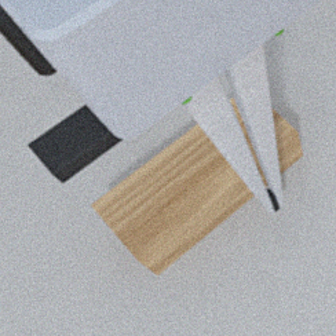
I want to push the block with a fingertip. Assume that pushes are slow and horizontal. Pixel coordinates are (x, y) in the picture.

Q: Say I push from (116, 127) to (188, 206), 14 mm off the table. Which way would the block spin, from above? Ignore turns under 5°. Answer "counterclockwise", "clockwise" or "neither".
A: counterclockwise
